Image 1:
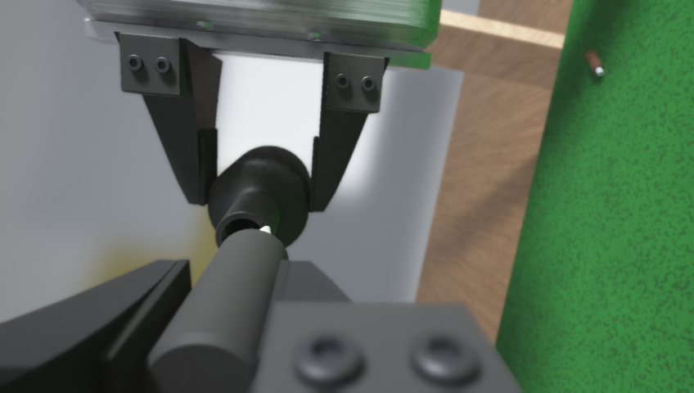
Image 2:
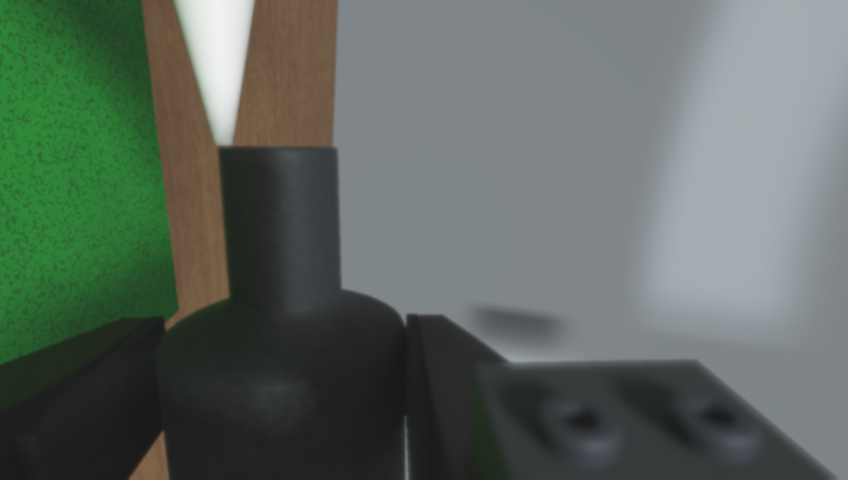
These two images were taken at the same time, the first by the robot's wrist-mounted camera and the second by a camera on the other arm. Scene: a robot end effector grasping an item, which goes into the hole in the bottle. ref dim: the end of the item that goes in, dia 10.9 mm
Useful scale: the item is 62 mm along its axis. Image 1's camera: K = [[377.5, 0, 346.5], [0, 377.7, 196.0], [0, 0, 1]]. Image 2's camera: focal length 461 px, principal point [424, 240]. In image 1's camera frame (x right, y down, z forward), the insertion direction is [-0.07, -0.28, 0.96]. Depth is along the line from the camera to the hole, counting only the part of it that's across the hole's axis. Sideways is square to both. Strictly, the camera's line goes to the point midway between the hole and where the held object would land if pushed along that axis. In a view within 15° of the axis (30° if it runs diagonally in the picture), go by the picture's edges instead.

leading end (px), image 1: [266, 229]
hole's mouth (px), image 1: [243, 238]
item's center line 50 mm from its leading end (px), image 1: [223, 335]
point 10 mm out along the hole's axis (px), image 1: [236, 252]
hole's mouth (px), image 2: [279, 146]
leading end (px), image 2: [223, 144]
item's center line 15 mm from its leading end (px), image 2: [215, 28]
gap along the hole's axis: 0.2 mm
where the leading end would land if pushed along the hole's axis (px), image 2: [223, 146]
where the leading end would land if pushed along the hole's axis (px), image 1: [266, 229]
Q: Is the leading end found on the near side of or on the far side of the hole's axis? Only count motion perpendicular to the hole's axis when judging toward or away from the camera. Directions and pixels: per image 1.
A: near side
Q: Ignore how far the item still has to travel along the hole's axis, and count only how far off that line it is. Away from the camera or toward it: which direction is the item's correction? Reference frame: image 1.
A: Away from the camera.
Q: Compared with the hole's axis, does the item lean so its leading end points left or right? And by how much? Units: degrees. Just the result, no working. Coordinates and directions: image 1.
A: 0°
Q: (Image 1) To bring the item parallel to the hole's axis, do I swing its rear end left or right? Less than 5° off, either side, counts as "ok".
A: ok
